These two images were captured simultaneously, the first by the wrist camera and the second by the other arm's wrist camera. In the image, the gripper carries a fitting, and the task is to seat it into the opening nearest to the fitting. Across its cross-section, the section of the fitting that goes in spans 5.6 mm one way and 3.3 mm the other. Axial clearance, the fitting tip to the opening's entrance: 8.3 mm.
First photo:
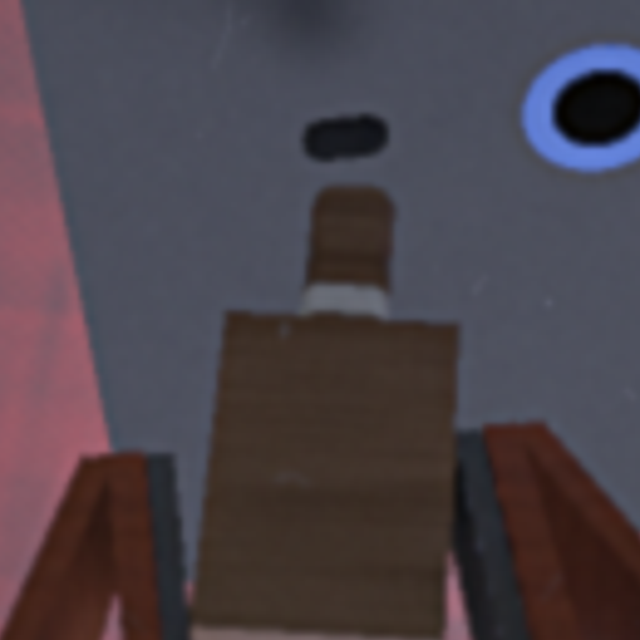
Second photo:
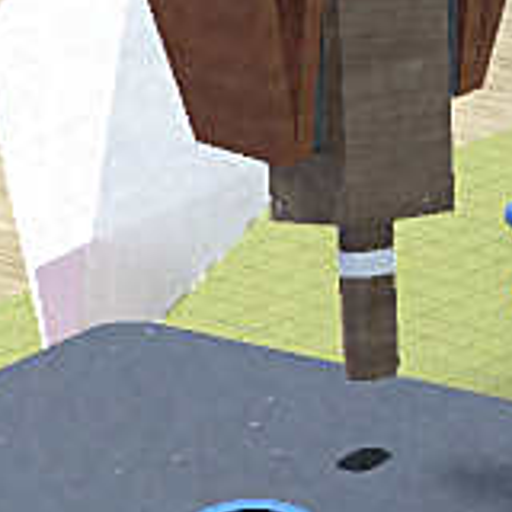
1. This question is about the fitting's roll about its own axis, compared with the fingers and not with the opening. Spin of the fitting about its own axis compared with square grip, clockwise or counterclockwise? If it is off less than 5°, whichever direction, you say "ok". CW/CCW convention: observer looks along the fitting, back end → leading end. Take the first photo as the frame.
ok
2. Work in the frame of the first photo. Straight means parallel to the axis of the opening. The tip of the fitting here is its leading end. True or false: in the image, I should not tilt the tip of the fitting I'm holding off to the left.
False
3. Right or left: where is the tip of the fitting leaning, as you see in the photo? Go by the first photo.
right
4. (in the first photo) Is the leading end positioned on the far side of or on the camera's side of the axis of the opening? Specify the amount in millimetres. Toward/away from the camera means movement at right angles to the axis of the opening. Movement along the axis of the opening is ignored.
Camera's side, 1.2 mm
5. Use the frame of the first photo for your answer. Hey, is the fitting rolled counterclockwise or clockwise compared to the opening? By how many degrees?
Clockwise, 6°
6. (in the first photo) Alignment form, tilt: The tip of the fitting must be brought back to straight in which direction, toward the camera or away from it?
The tip must be brought back 7° away from the camera.
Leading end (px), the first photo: x=354, y=199
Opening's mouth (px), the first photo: x=345, y=138
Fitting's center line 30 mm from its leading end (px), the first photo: x=325, y=560
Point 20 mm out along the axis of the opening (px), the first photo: x=370, y=329
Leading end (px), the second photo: x=372, y=377
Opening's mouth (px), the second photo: x=364, y=459
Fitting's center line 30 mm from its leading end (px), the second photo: x=355, y=34
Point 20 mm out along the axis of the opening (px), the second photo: x=356, y=248
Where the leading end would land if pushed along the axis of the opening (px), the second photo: x=375, y=462
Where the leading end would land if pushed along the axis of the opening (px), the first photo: x=344, y=123
